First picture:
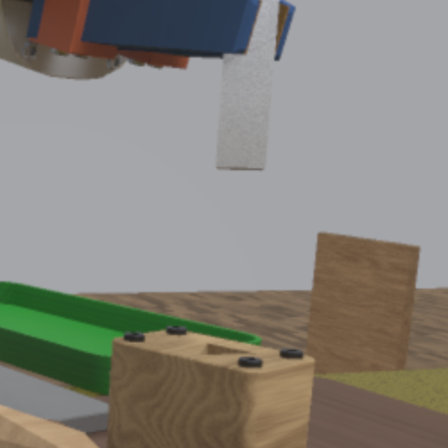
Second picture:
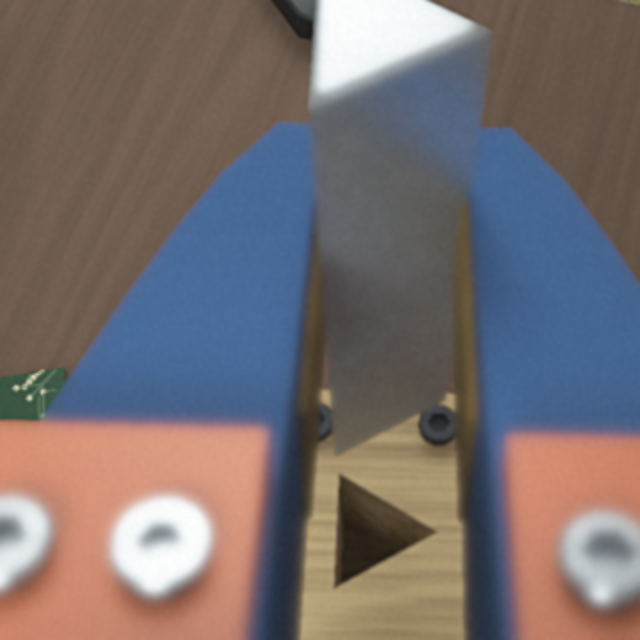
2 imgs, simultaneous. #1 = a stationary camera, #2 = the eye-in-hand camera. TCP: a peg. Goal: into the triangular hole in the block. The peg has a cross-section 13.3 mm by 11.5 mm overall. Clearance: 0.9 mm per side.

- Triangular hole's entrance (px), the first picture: (221, 350)
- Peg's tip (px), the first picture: (233, 169)
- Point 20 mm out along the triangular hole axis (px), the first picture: (227, 274)
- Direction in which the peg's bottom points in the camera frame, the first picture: [-0.03, 0.98, 0.21]
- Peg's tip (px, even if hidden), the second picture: (373, 400)
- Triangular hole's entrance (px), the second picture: (370, 530)
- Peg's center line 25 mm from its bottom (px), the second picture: (373, 292)
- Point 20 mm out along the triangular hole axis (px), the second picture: (369, 481)
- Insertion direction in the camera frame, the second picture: [-0.01, 0.54, 0.84]
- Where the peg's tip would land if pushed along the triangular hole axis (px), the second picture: (373, 532)
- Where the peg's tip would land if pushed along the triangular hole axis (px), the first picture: (219, 350)
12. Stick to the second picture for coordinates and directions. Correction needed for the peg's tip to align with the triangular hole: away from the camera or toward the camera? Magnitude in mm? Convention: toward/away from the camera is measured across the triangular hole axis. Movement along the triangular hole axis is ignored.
0.3 mm away
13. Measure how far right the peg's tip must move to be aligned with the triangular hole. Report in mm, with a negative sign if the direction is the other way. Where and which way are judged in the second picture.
-0.5
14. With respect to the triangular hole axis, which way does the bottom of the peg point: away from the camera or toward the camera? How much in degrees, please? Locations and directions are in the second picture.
0.2° away
